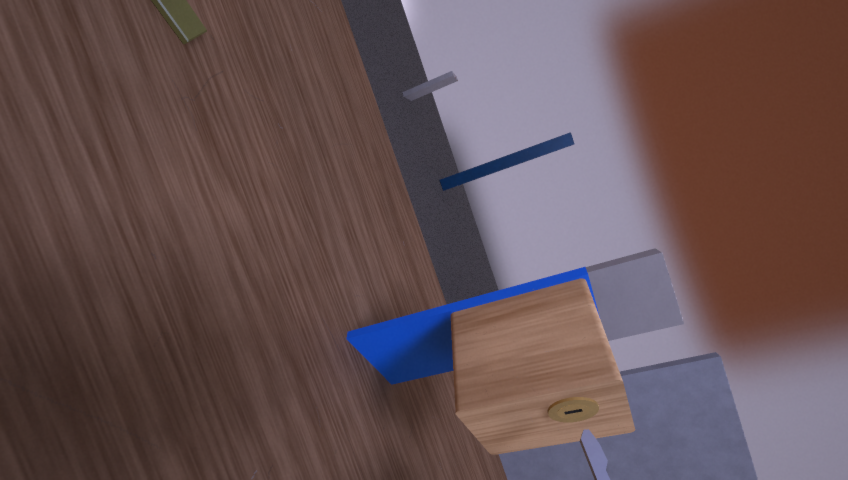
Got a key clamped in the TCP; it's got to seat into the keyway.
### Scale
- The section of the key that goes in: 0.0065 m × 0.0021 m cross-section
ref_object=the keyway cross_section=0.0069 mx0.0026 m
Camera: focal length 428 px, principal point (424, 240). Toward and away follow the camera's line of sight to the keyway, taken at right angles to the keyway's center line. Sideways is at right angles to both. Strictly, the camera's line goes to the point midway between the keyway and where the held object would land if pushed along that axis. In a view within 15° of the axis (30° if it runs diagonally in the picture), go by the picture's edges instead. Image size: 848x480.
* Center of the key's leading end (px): (585, 430)
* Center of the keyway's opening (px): (573, 411)
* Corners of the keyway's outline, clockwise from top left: (563, 411), (581, 408), (582, 411), (565, 414)
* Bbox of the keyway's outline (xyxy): [563, 408, 582, 414]
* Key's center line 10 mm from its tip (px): (596, 458)
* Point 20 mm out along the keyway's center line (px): (587, 465)
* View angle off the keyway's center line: 66°
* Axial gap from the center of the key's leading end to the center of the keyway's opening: 10 mm
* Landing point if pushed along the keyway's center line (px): (578, 404)
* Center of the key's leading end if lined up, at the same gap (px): (580, 437)

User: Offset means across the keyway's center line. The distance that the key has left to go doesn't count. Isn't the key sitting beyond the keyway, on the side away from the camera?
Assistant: No

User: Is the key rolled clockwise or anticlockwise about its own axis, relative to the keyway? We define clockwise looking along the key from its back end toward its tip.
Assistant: Clockwise

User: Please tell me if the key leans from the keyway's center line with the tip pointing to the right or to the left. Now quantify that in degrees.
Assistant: 7° left
